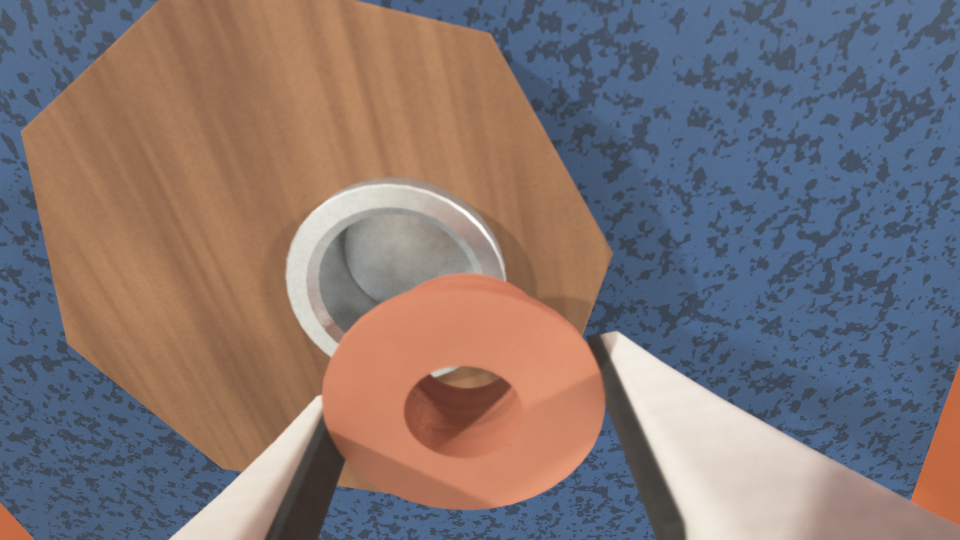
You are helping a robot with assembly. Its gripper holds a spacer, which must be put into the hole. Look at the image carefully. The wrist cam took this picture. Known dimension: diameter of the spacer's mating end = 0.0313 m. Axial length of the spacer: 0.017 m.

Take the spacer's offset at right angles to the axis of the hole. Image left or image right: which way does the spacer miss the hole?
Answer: Image right

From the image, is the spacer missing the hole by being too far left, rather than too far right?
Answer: No

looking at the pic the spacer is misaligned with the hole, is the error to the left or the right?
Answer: to the right

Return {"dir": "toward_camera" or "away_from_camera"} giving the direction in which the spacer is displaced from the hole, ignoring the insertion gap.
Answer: {"dir": "away_from_camera"}
